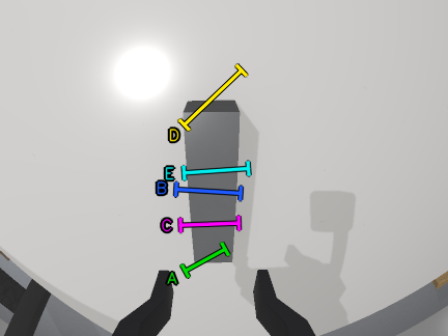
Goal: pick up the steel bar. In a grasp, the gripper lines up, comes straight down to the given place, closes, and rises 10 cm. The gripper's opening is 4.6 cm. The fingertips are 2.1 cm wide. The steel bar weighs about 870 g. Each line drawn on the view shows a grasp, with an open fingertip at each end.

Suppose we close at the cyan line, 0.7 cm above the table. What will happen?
It's held firmly, and lifts cleanly.
